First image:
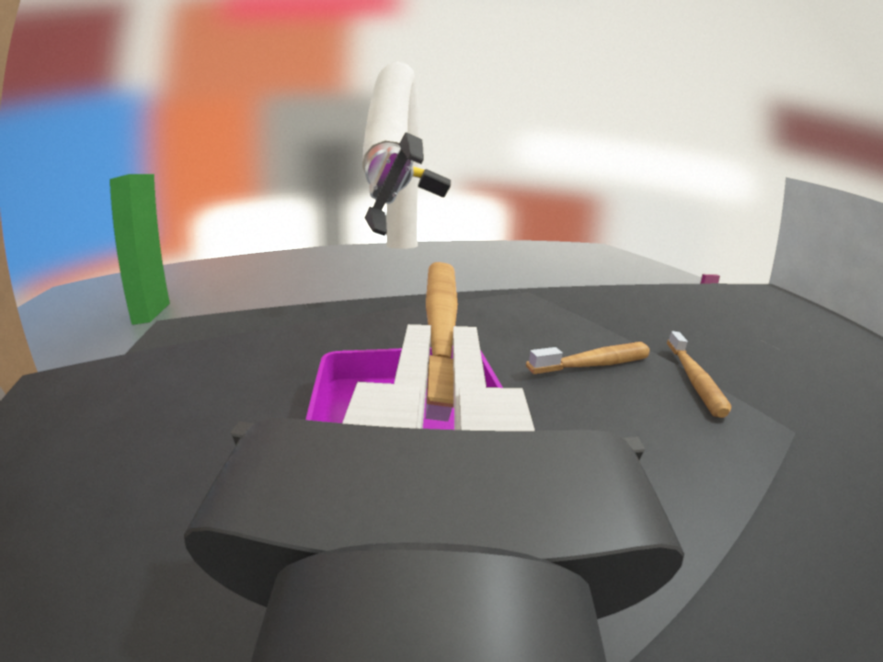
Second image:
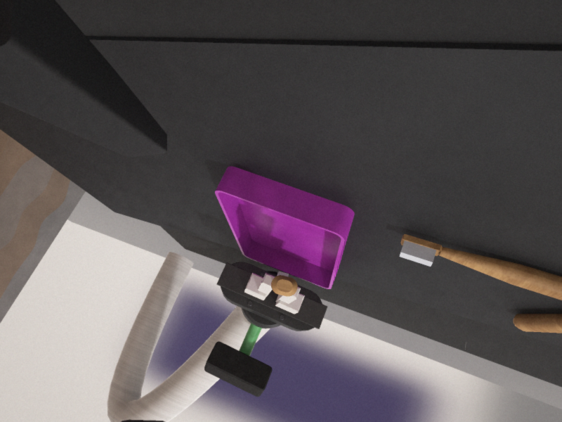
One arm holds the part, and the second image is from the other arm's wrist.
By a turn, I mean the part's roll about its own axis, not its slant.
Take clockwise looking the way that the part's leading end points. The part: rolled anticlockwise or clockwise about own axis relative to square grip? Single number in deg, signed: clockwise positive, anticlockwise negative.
9
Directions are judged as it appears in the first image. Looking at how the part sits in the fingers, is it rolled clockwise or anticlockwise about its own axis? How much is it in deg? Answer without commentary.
9° clockwise
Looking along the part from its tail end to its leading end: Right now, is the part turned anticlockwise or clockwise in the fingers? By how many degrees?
9° clockwise
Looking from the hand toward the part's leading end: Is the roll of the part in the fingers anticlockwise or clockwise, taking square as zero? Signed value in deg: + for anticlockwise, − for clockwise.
-9
